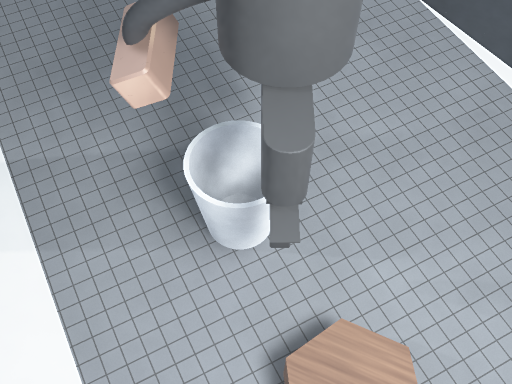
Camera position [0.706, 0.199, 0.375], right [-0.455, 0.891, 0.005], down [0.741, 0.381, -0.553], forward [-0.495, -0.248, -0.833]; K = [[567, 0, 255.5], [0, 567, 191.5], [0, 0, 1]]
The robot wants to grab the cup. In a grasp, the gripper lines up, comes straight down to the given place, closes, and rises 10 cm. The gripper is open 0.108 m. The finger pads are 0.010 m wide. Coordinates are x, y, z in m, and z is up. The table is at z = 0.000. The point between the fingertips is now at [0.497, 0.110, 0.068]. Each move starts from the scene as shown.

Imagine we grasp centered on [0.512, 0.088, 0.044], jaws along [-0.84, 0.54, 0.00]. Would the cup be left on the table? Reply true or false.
false

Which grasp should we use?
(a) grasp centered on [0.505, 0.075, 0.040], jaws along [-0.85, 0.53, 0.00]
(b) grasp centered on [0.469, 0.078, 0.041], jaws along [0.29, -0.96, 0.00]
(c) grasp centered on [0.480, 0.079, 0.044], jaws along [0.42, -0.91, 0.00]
(a)

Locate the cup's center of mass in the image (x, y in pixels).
[239, 195]

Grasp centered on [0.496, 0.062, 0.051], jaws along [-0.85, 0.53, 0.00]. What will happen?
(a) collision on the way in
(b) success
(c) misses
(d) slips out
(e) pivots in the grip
d

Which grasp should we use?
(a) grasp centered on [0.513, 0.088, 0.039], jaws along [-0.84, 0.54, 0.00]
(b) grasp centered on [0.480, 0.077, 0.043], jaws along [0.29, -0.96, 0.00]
(a)

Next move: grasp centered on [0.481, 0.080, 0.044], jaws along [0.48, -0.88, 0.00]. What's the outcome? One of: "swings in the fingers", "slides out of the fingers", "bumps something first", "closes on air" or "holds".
slides out of the fingers
